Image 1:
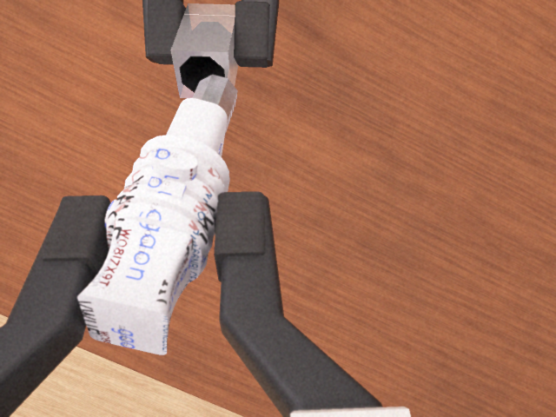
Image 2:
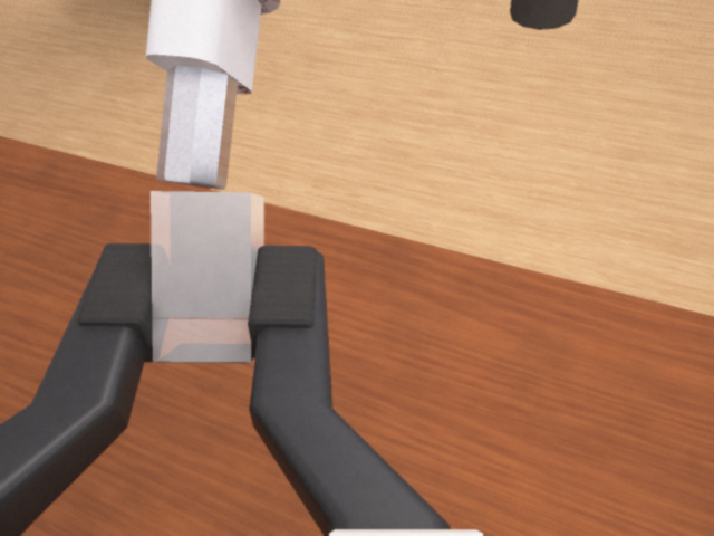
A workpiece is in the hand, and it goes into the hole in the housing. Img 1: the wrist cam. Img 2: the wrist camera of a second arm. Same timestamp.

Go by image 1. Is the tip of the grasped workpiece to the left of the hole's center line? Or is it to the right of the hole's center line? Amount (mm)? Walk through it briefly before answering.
Tip at (218, 91), hole at (202, 76)
Gap along the axis ≈ 1.7 mm
Pushed straight in, it lands at (219, 87)
Its miss has a component of 18.8 px to the right
Scale that way ≈ 3.68 px/mm
Offset = 18.8 / 3.68 = 5.1 mm
So: 5.1 mm right
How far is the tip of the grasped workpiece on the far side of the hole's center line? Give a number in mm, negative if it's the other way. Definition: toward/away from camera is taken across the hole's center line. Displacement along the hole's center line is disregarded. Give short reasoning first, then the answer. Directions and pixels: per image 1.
Image 1: tip at (218, 91), hole at (202, 76)
Image 2: tip at (191, 184), hole at (211, 194)
Let g be the gap along the axis, d the offset away from image 1's camera, and s the offset to the right in image 1
s ≈ 5.1 mm
In image 1 it looks 2.6 mm out along the axis: 0.58 g + 0.81 d - 0.03 s = 2.6
In image 2 it looks 1.5 mm out along the axis: 1.0 g - 0.04 d - 0.02 s = 1.5
Solving: g = 1.7 mm, d = 2.2 mm
So: 2.2
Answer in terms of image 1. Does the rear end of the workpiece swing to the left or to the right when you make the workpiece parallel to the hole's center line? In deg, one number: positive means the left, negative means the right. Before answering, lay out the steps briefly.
Tip at (218, 91)
50 mm back along its center line: (162, 235)
If it were straight, that would be at (187, 235)
The difference has a component of 24.7 px to the left
At about 4.91 px/mm, that's 24.7 / 4.91 = 5.0 mm
Its rear end leans asin(5.0 / 50) = 6° that way, so its tip points to the right
So: -6
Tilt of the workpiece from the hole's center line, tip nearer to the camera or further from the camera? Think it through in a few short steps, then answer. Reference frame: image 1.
If it were straight, the workpiece would be seen about 37° from end-on
It's seen about 39° from end-on
Its rear end leans 39 - 37 = 2° further from the camera, so its tip points nearer to the camera
So: nearer
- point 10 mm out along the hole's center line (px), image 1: (196, 98)
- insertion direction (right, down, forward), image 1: [0.05, -0.76, 0.64]
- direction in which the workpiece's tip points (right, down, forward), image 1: [0.15, -0.76, 0.63]
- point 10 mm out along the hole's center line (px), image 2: (211, 132)
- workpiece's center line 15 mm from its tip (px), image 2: (200, 95)
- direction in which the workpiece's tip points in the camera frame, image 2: [-0.12, 0.99, 0.06]
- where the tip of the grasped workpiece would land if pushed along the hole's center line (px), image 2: (191, 195)
